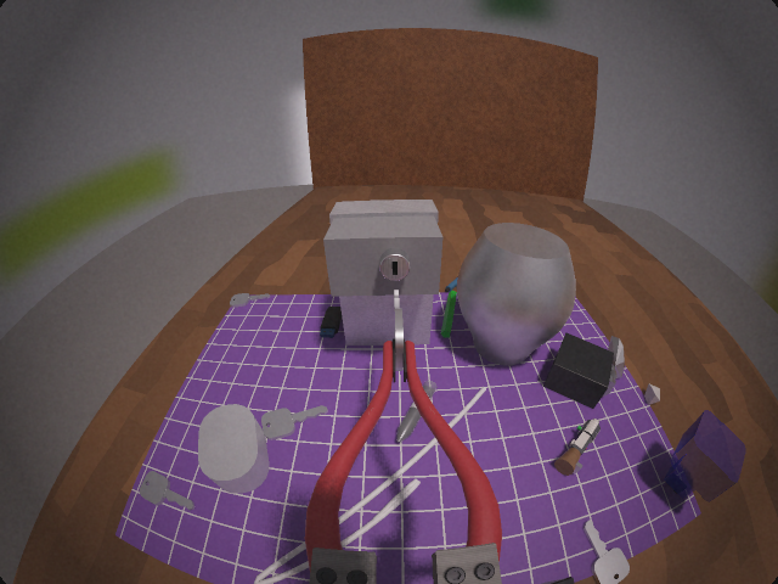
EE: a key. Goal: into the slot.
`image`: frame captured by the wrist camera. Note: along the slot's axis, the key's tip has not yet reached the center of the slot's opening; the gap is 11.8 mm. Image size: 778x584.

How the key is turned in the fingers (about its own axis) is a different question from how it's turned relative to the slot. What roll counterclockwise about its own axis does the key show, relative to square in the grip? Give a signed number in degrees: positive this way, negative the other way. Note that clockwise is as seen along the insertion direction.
0
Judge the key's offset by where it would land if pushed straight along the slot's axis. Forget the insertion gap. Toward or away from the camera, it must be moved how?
Toward the camera
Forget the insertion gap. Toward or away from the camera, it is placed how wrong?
Too far away from the camera
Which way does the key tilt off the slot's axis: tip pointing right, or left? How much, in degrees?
0°
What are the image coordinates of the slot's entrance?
(394, 268)
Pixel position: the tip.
(396, 291)
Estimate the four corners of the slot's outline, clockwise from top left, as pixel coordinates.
(392, 261), (397, 261), (397, 275), (392, 275)
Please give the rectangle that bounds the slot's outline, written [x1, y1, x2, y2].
[392, 261, 397, 275]
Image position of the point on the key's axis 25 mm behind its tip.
(397, 318)
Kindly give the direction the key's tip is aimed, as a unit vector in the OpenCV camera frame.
[-0.01, -0.55, 0.83]
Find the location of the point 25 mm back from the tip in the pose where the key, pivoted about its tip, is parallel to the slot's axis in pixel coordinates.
(397, 318)
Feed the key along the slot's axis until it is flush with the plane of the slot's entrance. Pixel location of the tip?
(395, 281)
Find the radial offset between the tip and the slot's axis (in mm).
9.1
